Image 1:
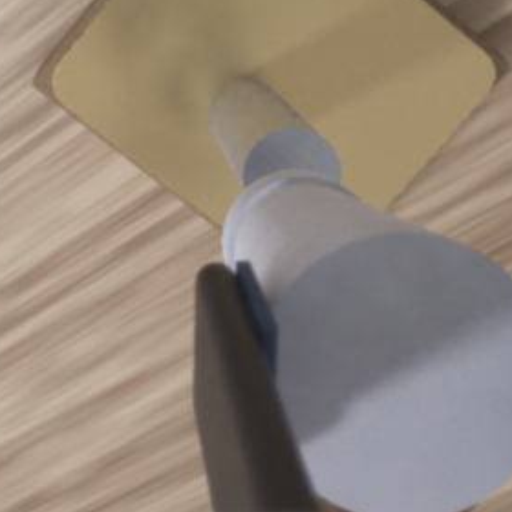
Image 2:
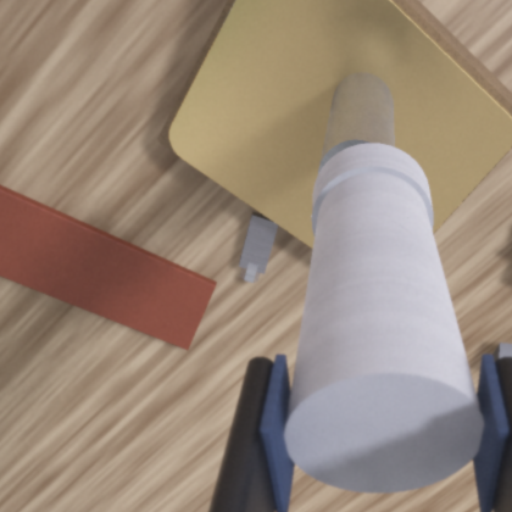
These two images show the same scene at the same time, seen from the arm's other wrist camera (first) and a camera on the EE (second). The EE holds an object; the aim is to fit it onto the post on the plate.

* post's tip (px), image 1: (292, 176)
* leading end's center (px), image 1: (295, 241)
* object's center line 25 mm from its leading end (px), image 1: (321, 273)
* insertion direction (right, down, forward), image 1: [0.00, -0.18, 0.98]
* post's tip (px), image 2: (357, 180)
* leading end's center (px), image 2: (371, 199)
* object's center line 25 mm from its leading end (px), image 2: (375, 265)
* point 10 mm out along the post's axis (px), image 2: (355, 196)
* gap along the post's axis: 25.1 mm
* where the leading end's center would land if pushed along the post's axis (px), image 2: (372, 159)
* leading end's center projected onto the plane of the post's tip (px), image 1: (270, 201)
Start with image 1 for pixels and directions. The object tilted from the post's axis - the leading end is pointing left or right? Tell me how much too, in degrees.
3 degrees right
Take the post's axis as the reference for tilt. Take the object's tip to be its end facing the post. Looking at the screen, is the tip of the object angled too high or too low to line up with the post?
Too low
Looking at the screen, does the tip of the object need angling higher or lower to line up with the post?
Higher
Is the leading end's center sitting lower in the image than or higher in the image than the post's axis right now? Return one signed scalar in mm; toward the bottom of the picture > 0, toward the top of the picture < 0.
5.7
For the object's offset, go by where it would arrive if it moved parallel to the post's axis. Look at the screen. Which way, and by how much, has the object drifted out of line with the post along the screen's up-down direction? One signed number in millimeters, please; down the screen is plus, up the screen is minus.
+5.7 mm
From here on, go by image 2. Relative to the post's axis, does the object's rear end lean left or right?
right
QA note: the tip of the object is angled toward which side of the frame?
Left
